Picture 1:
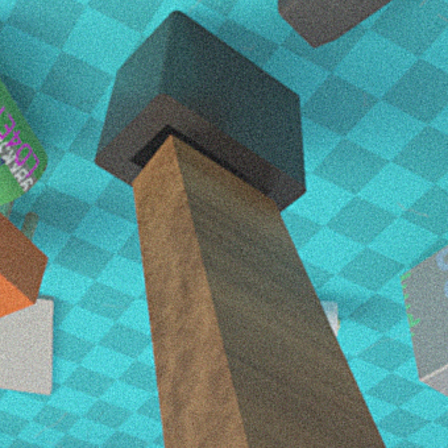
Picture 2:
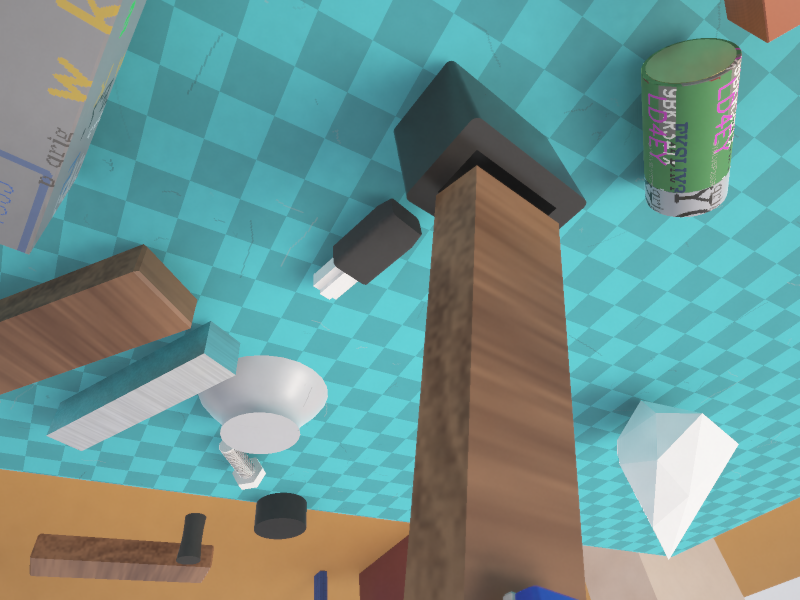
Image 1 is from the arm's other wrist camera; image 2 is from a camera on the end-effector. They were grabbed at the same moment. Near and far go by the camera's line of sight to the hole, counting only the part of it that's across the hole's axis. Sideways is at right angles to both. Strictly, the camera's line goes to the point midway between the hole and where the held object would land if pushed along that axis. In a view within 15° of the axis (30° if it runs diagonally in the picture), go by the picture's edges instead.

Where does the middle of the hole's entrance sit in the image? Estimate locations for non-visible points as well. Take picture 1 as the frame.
(200, 176)

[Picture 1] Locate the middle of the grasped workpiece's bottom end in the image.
(204, 190)

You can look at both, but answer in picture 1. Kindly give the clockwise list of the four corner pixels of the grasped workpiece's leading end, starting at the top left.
(171, 138), (267, 200), (234, 238), (138, 179)

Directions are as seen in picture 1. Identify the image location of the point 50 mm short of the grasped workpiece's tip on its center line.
(242, 320)

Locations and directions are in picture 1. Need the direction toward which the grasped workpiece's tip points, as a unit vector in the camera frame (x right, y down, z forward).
[-0.12, -0.37, 0.92]

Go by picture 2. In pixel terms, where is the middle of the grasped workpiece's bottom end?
(498, 206)

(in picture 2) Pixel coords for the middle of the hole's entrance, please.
(498, 200)

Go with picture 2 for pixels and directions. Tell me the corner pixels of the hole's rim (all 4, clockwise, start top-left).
(476, 149), (556, 208), (517, 243), (437, 192)

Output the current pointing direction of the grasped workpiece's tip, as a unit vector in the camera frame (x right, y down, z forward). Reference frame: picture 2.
[0.10, -0.86, 0.51]

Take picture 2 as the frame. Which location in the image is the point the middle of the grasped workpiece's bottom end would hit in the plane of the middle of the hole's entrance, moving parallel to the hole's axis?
(495, 198)

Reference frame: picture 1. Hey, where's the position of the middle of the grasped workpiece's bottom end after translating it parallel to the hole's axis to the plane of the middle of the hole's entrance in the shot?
(205, 178)

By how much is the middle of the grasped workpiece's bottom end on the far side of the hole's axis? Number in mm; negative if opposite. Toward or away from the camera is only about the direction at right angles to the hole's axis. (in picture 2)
-1.3

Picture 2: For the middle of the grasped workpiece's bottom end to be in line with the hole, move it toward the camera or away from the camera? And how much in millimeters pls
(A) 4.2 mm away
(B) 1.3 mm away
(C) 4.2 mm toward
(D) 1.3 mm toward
B

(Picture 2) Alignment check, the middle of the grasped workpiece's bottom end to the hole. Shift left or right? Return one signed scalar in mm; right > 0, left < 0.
0.7

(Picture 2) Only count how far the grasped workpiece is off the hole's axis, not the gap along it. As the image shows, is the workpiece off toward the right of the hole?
No

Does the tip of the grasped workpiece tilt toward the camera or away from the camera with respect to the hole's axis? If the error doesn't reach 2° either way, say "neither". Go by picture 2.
toward

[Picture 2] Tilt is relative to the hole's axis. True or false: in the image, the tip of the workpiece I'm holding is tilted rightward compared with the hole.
True
